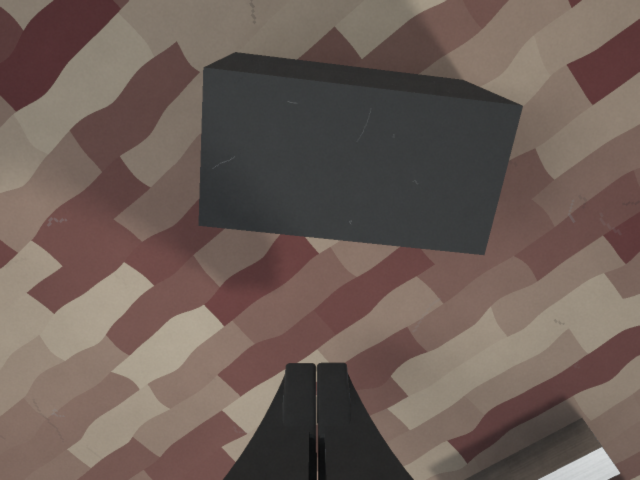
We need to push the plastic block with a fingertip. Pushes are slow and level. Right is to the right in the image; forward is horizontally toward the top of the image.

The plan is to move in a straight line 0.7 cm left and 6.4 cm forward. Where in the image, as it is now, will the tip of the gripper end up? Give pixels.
[286, 159]

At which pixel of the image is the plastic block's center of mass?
[347, 143]

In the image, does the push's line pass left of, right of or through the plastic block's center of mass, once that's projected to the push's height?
Left of it

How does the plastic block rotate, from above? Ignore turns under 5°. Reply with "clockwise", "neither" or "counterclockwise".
clockwise

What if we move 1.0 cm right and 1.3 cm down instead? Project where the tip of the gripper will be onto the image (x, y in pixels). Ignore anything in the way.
[349, 359]

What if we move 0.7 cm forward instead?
[316, 365]

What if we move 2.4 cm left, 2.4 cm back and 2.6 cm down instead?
[244, 396]

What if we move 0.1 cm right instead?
[320, 386]

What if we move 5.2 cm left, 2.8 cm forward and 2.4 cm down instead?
[139, 257]
